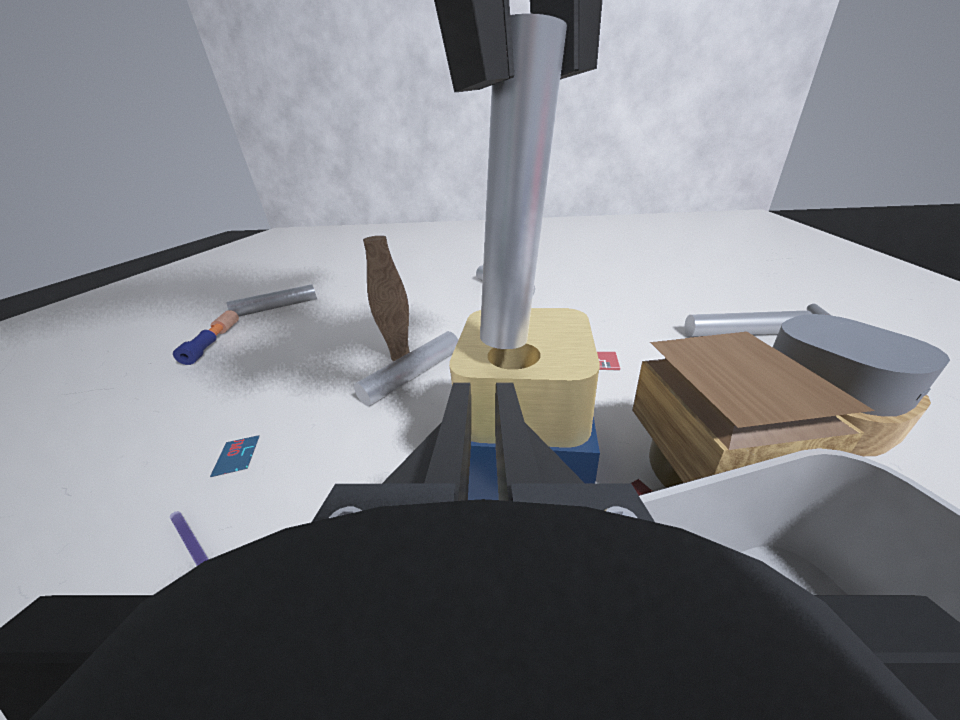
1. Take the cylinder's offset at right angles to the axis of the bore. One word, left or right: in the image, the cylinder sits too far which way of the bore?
left
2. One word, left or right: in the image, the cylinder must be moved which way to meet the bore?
right
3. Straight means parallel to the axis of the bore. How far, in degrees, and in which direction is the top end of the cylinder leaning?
6° to the right
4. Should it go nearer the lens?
No
